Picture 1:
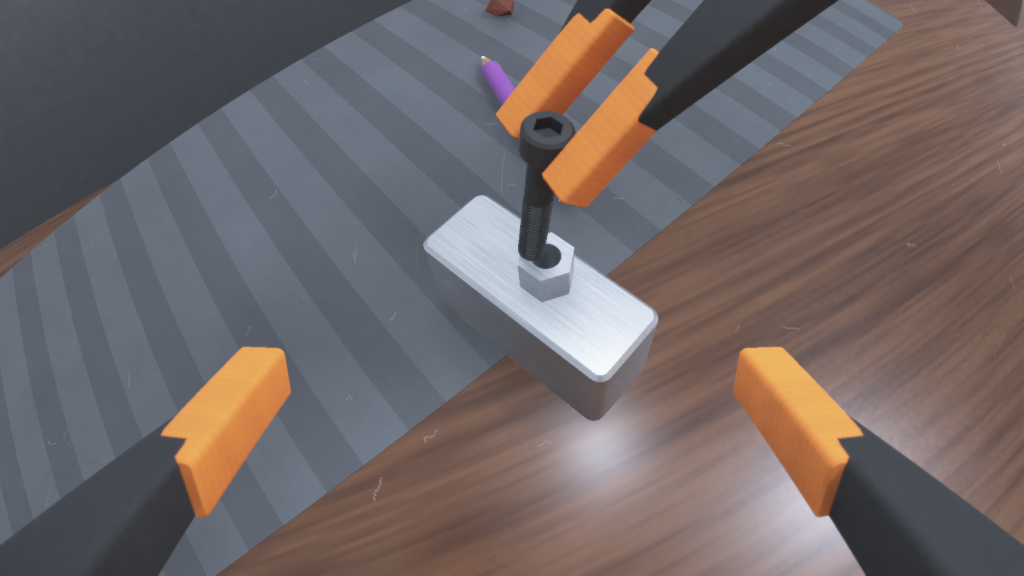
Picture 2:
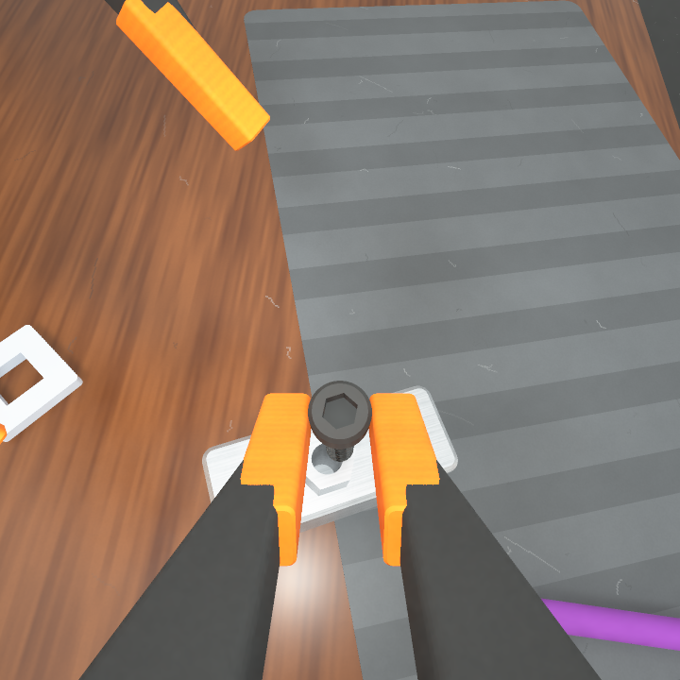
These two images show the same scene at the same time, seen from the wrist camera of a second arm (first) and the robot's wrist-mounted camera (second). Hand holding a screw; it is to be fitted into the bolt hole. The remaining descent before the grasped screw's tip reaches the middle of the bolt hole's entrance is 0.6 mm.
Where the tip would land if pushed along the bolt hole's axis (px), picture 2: [339, 448]
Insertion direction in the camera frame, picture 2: [-0.08, 0.44, 0.90]
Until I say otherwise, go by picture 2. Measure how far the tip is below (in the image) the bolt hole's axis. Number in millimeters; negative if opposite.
-3
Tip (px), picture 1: [531, 250]
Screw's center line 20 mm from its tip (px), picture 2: [339, 436]
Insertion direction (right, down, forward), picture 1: [0.07, 0.52, 0.85]
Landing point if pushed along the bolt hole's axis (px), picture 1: [531, 251]
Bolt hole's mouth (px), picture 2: [327, 458]
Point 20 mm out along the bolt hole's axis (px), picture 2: [332, 440]
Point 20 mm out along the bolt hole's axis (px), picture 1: [544, 212]
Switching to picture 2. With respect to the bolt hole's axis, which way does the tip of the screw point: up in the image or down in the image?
Up
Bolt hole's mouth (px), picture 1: [546, 256]
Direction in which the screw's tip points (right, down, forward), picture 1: [-0.05, 0.50, 0.87]
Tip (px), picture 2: [339, 448]
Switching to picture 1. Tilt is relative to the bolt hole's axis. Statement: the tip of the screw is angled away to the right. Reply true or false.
false
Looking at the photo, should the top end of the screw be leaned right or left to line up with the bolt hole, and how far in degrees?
Left, 7.1°
